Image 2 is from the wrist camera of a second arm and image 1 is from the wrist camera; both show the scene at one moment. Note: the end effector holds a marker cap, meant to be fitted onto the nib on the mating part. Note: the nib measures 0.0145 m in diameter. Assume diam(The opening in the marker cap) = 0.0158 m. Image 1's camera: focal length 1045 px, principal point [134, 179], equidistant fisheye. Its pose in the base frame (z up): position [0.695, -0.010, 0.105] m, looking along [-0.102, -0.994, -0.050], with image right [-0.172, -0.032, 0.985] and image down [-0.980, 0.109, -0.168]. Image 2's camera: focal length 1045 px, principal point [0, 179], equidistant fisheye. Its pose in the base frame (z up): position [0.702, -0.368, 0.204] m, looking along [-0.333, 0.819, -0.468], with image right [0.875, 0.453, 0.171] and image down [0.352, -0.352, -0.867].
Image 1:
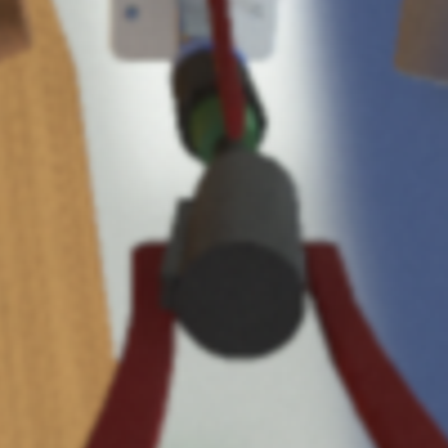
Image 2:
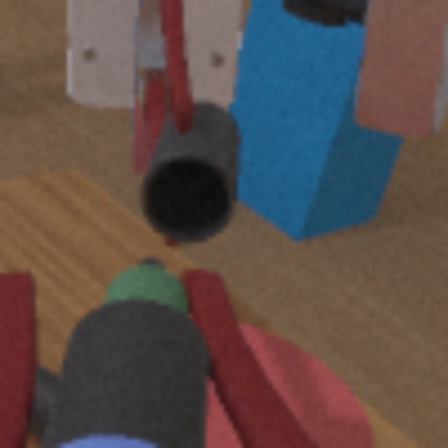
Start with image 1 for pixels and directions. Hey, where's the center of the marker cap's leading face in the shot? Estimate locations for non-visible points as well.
[245, 199]

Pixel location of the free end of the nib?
[233, 168]

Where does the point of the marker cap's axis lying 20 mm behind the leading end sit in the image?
[243, 243]

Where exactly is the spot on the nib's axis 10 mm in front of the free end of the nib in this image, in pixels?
[238, 186]

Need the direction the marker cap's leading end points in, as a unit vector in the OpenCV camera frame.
[0.12, -0.33, 0.94]

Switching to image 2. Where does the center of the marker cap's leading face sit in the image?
[187, 198]

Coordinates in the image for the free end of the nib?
[151, 267]

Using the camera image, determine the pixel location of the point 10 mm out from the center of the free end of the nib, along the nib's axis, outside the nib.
[155, 239]

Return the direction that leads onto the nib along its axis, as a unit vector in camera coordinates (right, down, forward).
[-0.20, 0.43, -0.88]

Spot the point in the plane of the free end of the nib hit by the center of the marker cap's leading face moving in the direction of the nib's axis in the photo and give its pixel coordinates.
[181, 273]

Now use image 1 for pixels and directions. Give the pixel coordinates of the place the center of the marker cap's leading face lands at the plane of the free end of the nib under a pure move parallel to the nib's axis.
[231, 144]

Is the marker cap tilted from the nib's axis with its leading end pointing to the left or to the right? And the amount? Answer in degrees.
6.1 degrees right

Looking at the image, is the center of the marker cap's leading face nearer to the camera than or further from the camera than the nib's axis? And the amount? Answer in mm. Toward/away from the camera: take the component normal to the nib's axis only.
5.0 mm nearer

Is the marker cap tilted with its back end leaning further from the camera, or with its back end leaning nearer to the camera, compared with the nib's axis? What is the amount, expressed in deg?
4.3 degrees nearer

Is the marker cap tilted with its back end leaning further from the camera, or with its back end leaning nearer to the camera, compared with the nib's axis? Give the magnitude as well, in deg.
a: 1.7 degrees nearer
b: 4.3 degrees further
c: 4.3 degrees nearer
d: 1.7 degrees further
c

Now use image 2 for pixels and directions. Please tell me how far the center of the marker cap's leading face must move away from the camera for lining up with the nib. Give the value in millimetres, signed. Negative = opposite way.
-0.5

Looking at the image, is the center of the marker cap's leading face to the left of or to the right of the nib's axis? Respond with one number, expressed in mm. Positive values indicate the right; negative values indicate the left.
5.0

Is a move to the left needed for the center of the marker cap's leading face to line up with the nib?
Yes

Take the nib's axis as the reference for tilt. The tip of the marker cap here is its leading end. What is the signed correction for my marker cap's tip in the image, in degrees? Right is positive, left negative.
2.6°

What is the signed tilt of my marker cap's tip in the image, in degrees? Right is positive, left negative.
-2.6°

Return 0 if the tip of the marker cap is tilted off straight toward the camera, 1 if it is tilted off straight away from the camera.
0

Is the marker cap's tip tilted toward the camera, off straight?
Yes.
